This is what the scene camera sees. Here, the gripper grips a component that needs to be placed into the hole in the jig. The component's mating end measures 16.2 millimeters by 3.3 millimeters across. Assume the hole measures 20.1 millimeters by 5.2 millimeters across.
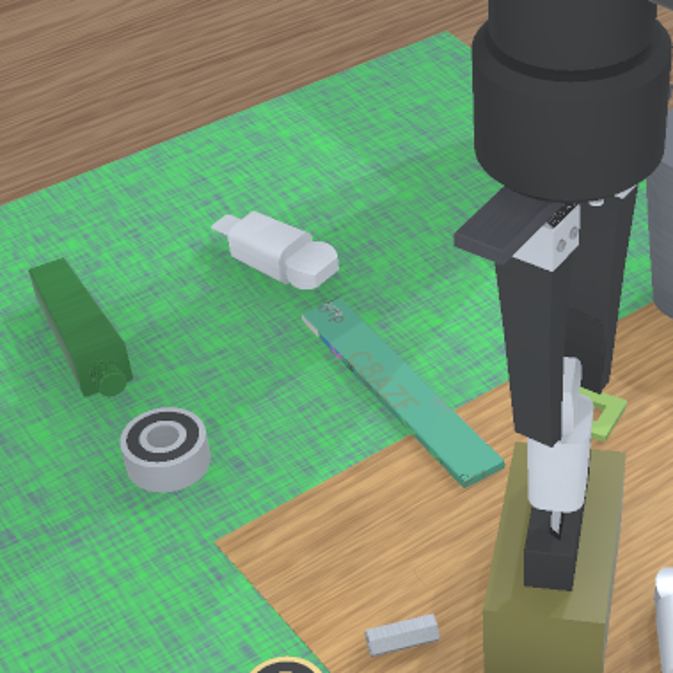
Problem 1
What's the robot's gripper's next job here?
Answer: It's lined up and straight, so slide it straight in.

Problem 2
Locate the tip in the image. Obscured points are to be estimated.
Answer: (556, 521)

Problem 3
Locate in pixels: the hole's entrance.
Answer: (556, 523)

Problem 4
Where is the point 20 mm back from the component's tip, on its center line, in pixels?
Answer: (557, 488)

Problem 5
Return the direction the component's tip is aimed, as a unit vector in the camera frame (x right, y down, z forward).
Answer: [0.03, 0.69, 0.72]

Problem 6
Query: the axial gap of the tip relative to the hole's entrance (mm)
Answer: 0.2

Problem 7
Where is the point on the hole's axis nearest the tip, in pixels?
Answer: (556, 522)

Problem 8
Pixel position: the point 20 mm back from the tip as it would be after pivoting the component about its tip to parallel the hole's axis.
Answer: (557, 488)

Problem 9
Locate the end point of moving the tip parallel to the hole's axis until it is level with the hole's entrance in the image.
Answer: (556, 522)
